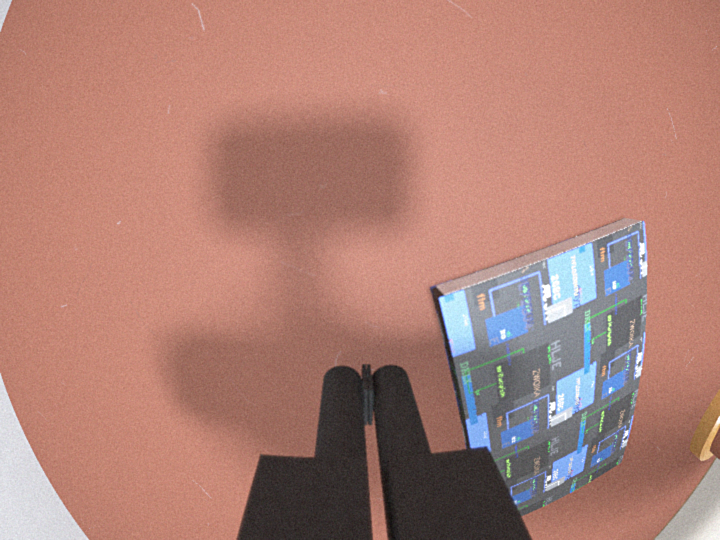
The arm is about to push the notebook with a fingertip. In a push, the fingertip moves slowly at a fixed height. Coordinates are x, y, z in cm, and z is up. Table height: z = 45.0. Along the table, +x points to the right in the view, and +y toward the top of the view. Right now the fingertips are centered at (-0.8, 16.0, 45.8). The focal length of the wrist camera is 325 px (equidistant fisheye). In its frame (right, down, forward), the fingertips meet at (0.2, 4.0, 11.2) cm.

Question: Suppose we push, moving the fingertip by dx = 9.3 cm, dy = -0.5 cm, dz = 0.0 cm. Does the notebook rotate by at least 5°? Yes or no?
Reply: Yes

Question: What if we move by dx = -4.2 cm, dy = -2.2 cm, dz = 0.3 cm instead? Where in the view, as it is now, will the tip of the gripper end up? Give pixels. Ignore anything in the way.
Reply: (257, 430)

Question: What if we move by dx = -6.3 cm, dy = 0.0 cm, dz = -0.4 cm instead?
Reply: (203, 370)

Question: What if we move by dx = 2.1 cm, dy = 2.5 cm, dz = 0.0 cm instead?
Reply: (427, 314)
